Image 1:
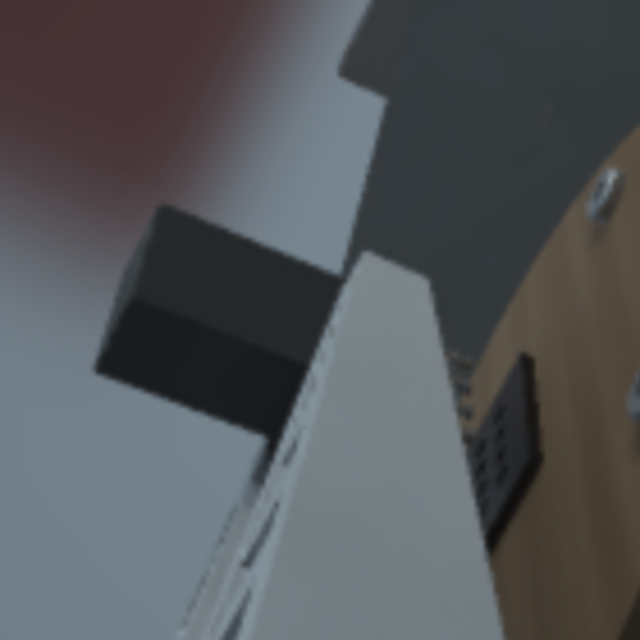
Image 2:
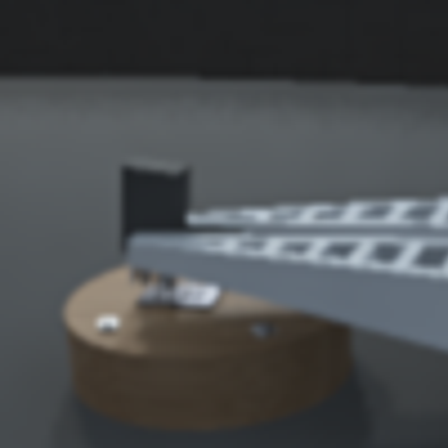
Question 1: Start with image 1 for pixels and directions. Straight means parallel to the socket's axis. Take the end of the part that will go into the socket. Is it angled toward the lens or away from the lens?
Away from the lens
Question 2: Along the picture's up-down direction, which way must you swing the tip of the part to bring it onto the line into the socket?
Downward
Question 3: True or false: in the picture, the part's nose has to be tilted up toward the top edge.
False
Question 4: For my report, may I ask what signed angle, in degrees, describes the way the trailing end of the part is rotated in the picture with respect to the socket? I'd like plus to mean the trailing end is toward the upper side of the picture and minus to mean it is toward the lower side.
-1.9°
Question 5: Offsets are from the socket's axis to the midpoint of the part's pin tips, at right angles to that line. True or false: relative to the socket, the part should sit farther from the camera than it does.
False
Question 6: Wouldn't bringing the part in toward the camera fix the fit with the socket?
Yes
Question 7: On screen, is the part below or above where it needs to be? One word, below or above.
above
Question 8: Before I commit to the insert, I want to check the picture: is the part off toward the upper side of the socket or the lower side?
It's off toward the upper side in the picture.
